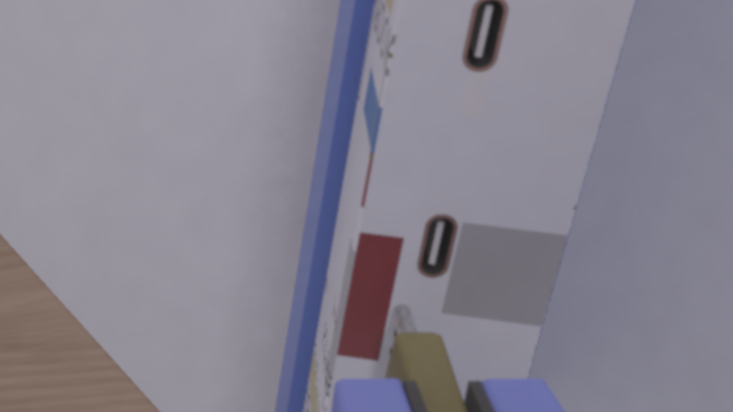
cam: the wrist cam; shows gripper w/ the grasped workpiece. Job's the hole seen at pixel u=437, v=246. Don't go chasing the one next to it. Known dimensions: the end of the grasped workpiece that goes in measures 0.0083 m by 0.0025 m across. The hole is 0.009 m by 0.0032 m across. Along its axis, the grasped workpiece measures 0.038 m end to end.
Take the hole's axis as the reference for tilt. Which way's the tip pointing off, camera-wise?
Toward the camera.

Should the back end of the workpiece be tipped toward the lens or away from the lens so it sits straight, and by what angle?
Toward the lens, 14°

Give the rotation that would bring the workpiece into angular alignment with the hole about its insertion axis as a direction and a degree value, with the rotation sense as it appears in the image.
clockwise 2 deg

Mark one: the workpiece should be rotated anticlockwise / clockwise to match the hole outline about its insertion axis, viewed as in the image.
clockwise

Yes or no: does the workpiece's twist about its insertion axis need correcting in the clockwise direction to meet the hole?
Yes

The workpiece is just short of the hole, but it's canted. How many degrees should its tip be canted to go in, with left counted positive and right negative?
-5°

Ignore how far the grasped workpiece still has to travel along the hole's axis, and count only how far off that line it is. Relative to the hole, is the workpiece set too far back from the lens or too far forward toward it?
Too far back from the lens, 8.8 mm.

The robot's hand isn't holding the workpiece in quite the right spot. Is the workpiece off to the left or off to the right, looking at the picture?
It's off to the left.

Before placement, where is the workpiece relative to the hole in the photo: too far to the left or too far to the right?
It's too far to the left.
